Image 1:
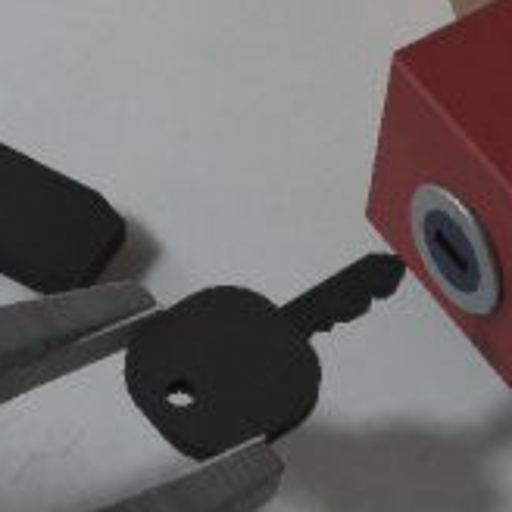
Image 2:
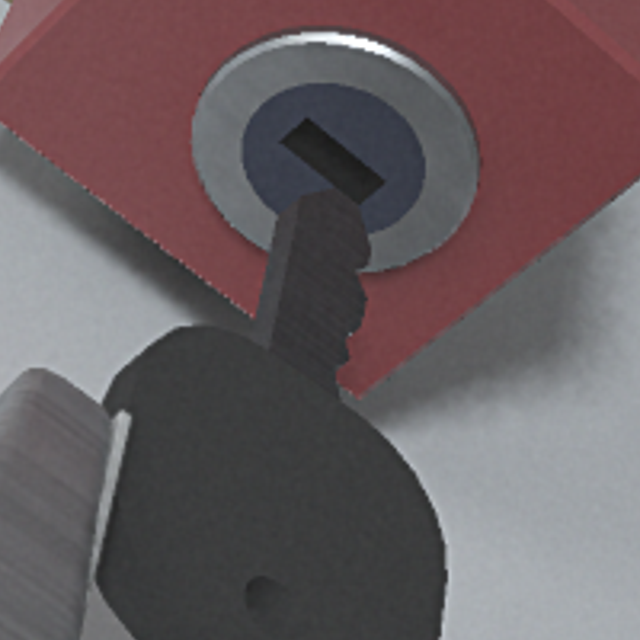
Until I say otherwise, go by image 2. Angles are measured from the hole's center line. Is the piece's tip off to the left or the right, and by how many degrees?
The left, 3°
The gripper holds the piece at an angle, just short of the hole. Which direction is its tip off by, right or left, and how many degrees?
Left, 3 degrees
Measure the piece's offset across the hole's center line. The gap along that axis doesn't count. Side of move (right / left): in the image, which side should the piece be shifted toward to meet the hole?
Left
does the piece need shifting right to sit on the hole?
no
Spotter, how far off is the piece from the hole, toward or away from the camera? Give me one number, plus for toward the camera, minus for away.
+3 mm
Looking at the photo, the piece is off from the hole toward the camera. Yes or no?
Yes
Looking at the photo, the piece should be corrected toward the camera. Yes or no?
No
